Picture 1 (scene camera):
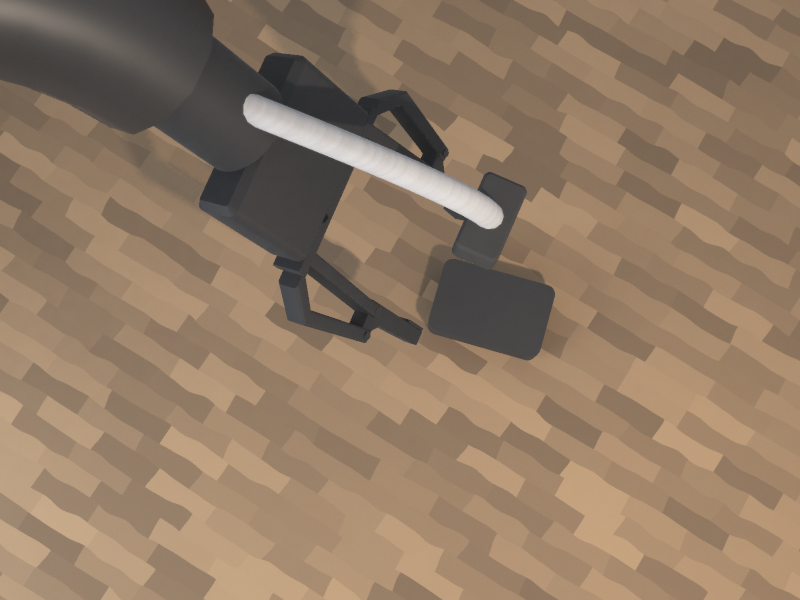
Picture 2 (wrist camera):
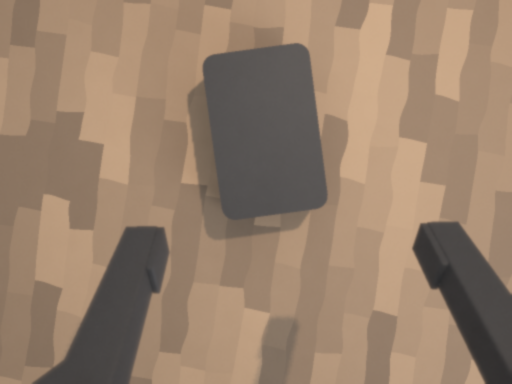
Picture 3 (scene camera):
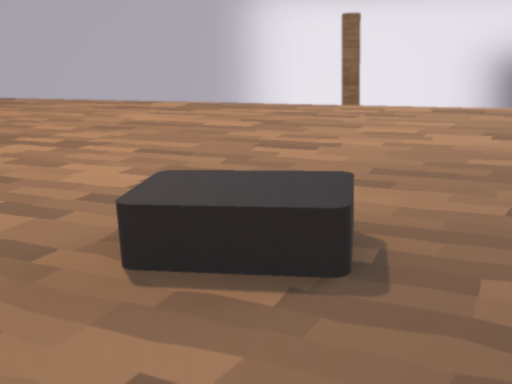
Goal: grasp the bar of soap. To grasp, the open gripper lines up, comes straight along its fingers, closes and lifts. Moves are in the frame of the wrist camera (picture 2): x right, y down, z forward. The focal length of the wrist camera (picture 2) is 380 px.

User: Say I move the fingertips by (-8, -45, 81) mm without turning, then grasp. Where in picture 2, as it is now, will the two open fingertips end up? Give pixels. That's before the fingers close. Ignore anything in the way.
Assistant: (188, 129) and (331, 127)

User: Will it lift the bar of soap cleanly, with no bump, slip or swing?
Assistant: Yes

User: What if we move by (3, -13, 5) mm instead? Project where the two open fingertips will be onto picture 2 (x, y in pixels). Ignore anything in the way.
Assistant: (181, 195) and (419, 191)

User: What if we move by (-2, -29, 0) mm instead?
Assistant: (161, 138) and (409, 135)

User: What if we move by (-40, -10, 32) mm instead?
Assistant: (78, 200) and (269, 197)

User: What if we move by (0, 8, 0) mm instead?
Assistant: (167, 268) and (415, 264)

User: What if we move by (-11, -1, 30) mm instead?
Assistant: (155, 226) and (350, 223)

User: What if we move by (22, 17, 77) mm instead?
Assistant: (248, 255) and (393, 253)

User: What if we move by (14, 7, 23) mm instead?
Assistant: (222, 251) and (427, 248)

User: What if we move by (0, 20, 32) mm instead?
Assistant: (187, 281) and (379, 278)
